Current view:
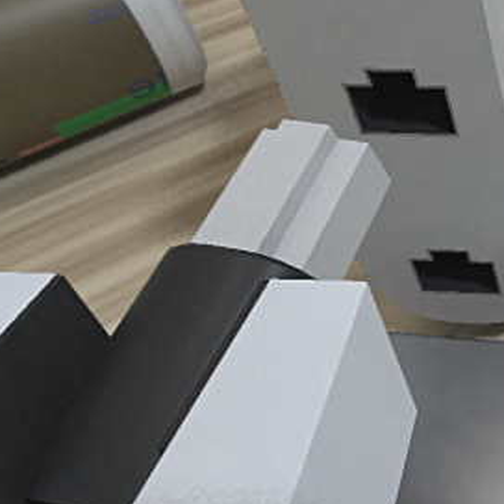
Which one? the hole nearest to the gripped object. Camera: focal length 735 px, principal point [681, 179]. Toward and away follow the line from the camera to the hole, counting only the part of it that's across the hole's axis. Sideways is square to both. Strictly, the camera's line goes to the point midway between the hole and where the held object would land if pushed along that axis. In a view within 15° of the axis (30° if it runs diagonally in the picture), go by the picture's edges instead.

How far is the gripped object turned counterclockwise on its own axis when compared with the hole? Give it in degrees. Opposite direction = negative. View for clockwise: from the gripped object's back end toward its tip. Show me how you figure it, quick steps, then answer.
Across its tip, its midline runs from [279, 146] to [381, 161]
Matched to the hole, that would run from [280, 147] to [381, 160]
So it's rolled about 1° clockwise
Answer: -1

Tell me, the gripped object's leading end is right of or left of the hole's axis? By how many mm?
left, 4.1 mm

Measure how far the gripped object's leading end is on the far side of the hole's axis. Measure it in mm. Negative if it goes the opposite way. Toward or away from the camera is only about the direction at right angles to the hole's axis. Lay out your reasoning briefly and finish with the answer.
Tip at [330, 153], hole at [402, 110]
Gap along the axis ≈ 12.9 mm
Pushed straight in, it lands at [375, 84]
Its miss has a component of 9.6 px toward the camera
Scale that way ≈ 6.15 px/mm
Offset = 9.6 / 6.15 = 1.6 mm
Answer: -1.6

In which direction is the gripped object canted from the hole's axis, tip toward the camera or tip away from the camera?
toward

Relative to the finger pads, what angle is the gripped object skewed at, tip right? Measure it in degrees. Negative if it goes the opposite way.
+9
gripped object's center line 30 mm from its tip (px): [168, 439]
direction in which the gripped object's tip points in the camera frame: [0.18, -0.81, 0.56]
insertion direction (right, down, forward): [0.06, -0.66, 0.75]
